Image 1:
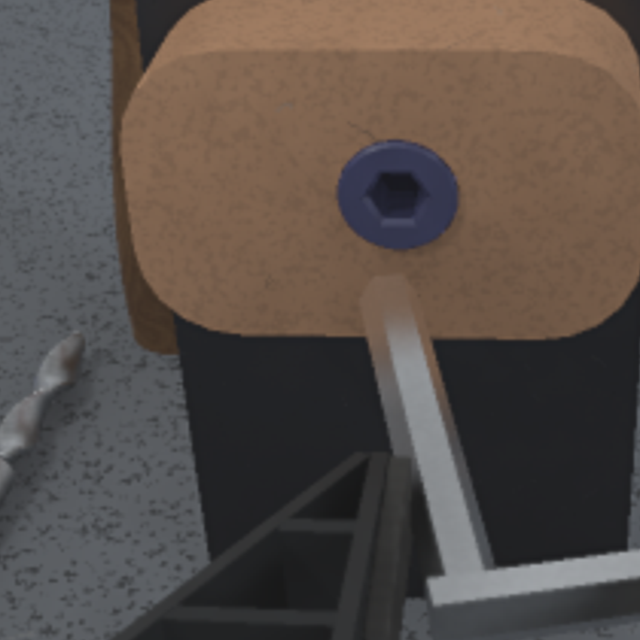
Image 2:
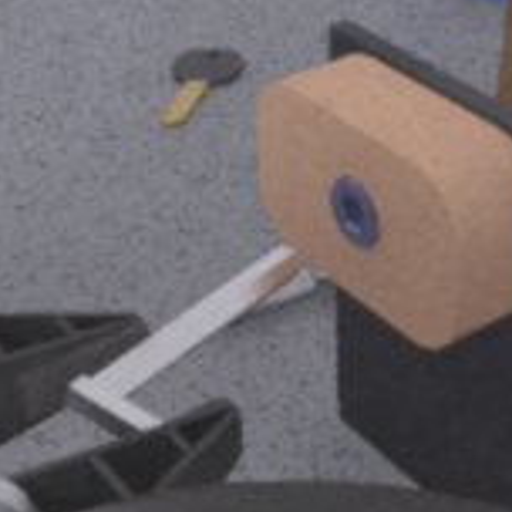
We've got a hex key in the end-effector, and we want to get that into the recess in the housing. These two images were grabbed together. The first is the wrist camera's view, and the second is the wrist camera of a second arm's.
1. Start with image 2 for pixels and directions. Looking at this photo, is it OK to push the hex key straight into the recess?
Not yet. Swing the hex key's tail end 10 degrees toward the top of the picture and 9 degrees to the far side, pivoting on its tip. Move the hex key 3.3 mm toward the top of the picture and 2.5 mm to the near side. Then push it straight in.
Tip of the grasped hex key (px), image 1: (387, 295)
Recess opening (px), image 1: (397, 198)
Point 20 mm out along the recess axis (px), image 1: (379, 291)
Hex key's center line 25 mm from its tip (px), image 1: (424, 440)
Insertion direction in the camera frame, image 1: [0.03, -0.58, 0.81]
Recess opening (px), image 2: (351, 213)
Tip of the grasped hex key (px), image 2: (290, 260)
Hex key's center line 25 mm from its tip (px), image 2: (191, 330)
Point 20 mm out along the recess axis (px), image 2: (260, 252)
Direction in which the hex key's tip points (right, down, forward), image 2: [0.66, -0.39, 0.64]
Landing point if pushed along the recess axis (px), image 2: (352, 233)
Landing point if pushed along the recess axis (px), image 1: (399, 231)

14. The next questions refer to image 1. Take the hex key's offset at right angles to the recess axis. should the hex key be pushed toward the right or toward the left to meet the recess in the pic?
toward the left
